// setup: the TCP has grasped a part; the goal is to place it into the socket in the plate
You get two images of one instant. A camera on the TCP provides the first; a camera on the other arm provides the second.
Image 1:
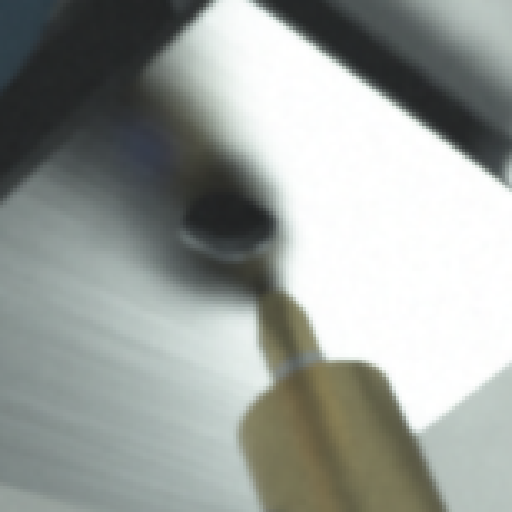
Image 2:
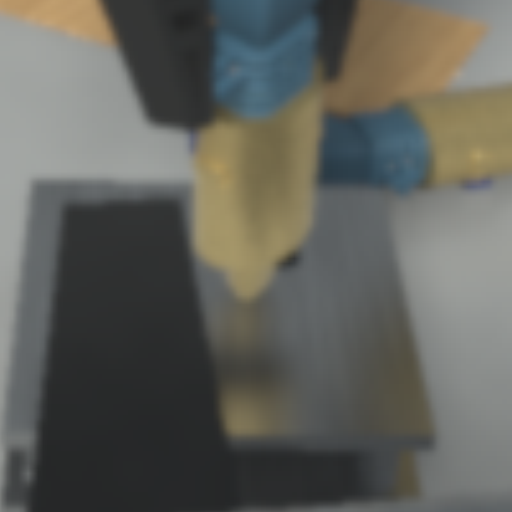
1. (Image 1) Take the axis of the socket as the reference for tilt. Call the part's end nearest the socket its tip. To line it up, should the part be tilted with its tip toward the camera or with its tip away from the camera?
Tilt it 10° with its tip away from the camera.
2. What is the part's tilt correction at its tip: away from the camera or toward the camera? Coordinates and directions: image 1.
The tip needs 10° away from the camera.
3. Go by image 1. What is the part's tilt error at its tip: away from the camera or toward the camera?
The tip is off by 10° toward the camera.
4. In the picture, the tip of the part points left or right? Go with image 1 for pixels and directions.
left
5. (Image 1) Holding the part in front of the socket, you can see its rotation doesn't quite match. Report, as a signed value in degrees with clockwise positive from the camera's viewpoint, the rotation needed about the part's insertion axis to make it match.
-42 degrees
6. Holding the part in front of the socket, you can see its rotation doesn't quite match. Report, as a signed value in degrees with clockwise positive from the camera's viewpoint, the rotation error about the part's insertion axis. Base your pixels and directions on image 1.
+42 degrees
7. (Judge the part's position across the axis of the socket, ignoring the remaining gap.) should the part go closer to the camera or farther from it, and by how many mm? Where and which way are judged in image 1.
closer to the camera, 10.5 mm
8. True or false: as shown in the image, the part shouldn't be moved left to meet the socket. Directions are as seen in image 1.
False
